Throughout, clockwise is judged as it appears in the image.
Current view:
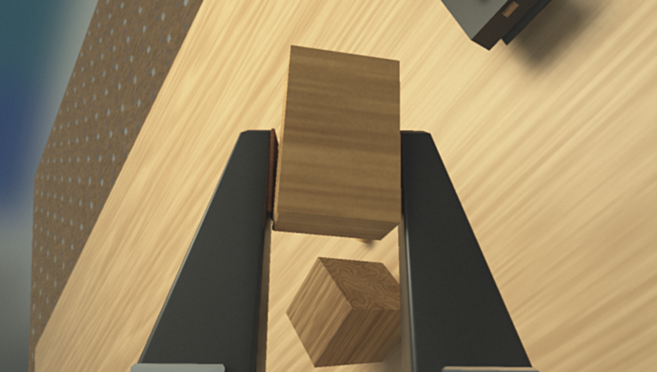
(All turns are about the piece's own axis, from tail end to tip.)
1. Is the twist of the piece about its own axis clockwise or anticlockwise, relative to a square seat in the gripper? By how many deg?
10.6 degrees clockwise
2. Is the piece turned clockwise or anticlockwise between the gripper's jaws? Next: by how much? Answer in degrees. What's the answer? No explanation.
10.6 degrees clockwise
